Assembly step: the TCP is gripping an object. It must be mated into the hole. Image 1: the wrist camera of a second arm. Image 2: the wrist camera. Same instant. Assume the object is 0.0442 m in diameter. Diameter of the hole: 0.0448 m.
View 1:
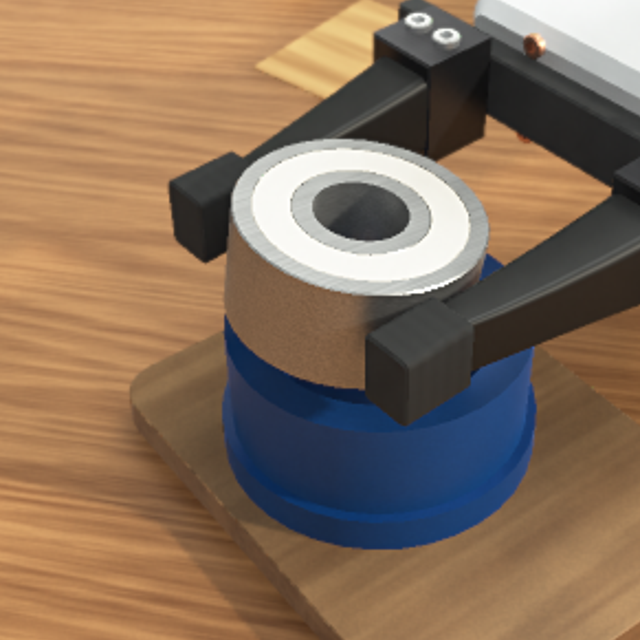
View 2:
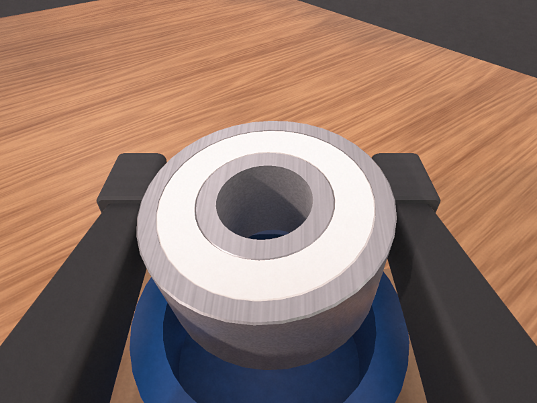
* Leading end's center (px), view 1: x=346, y=304
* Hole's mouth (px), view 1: x=378, y=319
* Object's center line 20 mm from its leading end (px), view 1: x=360, y=213
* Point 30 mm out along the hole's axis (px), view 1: x=379, y=187
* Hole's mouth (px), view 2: x=269, y=311
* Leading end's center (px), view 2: x=271, y=261
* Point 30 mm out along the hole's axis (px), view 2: x=269, y=211
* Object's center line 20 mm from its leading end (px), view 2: x=264, y=201
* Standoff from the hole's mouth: 7.7 mm
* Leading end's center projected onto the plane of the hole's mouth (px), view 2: x=271, y=282
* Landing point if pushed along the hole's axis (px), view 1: x=346, y=335
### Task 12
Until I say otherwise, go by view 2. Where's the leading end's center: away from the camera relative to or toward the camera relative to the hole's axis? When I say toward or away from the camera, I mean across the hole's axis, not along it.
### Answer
Away
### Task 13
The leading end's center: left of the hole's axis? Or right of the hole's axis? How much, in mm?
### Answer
Right, 0.4 mm
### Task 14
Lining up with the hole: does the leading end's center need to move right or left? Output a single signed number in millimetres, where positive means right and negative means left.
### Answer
-0.4
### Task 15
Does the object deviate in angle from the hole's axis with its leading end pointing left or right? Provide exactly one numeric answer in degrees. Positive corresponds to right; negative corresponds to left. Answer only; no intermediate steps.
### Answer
4
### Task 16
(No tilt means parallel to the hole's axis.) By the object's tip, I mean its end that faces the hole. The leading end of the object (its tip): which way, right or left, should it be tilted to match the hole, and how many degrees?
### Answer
Left, 4°
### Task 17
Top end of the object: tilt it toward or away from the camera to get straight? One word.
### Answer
away
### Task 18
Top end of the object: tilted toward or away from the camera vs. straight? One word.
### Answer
toward
